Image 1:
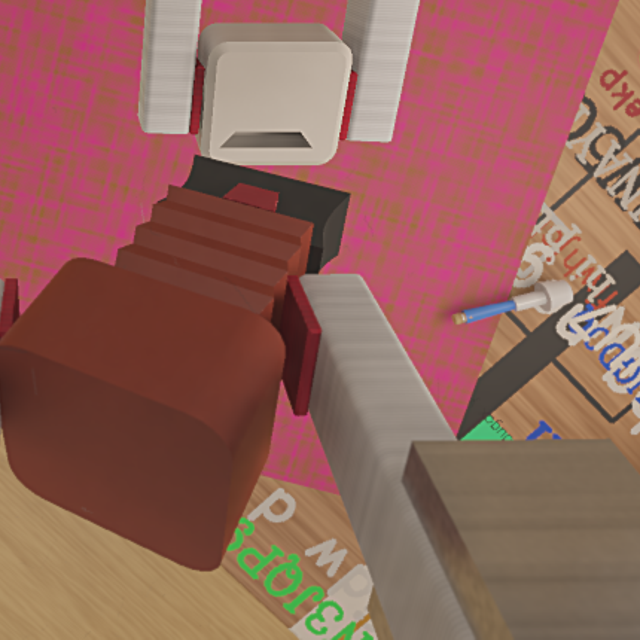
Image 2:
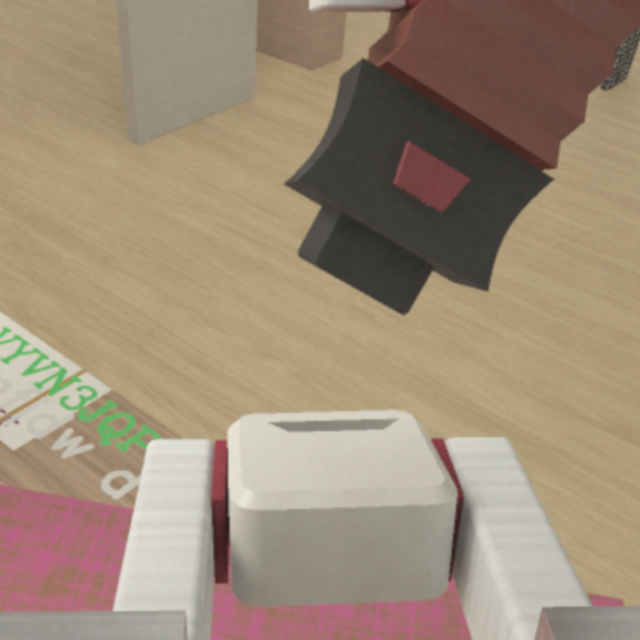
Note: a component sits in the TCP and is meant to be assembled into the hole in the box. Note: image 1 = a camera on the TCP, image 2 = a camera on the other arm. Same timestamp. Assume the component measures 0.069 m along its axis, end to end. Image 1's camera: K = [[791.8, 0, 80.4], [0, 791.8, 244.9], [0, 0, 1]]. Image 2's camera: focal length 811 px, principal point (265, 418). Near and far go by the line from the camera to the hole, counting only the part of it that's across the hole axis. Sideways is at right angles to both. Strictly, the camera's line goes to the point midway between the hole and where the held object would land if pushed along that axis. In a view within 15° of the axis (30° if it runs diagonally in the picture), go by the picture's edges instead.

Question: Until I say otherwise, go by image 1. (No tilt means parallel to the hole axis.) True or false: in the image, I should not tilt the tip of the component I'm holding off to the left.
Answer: False
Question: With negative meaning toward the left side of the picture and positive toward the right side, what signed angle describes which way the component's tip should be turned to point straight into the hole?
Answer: -31°
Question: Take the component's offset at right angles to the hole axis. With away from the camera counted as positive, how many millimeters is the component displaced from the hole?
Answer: -1 mm
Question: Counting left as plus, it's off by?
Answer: 2 mm
